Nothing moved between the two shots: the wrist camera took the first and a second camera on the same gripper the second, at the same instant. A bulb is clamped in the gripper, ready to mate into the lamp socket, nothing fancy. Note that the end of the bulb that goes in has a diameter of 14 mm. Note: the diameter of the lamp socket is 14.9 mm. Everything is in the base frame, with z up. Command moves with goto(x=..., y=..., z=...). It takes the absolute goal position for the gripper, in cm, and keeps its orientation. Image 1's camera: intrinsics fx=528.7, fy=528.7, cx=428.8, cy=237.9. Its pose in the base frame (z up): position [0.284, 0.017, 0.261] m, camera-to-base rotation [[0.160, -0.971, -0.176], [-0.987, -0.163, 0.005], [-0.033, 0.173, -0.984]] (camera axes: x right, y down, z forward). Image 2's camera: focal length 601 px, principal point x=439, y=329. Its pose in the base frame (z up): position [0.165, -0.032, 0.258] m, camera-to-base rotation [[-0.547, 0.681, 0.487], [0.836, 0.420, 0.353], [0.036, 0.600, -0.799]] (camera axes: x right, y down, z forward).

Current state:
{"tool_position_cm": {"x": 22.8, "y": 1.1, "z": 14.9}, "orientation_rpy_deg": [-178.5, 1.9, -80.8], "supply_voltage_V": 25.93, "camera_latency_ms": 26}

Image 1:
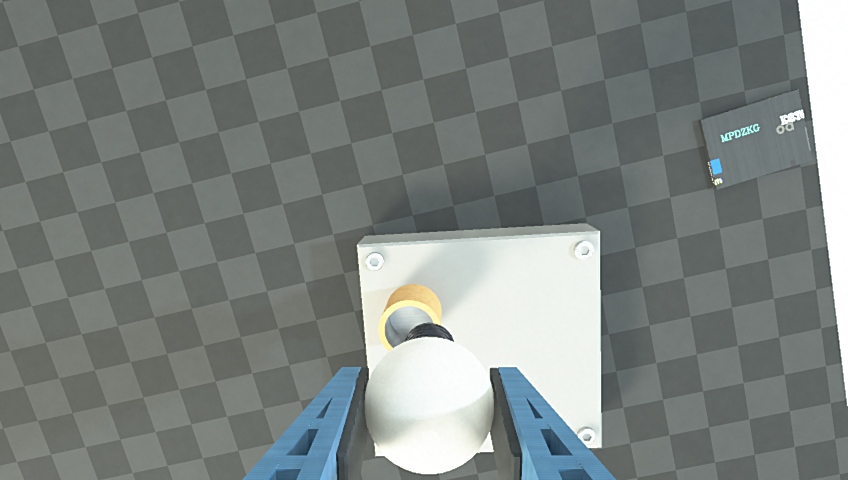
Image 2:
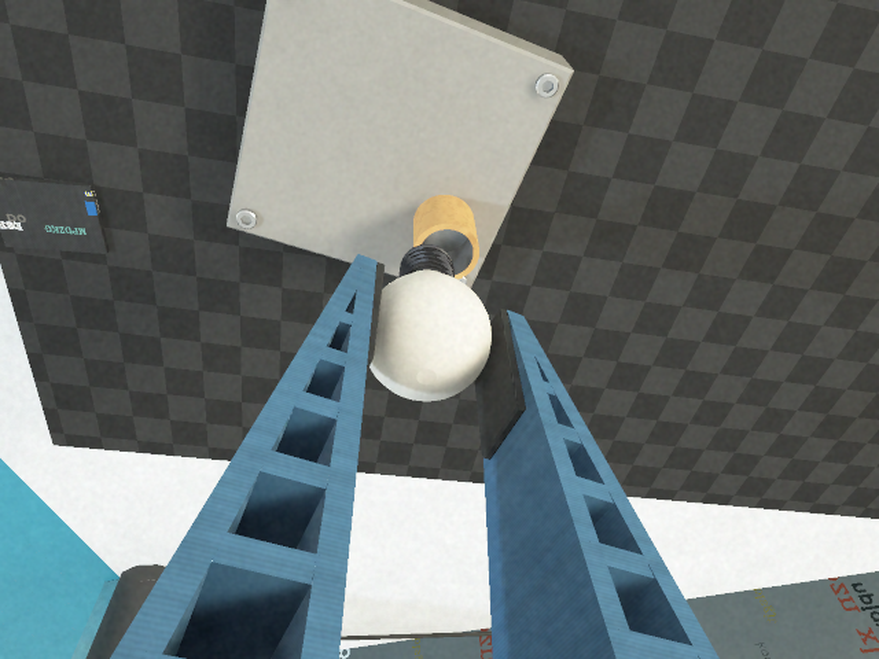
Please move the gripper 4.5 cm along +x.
goto(x=27.3, y=1.1, z=14.9)
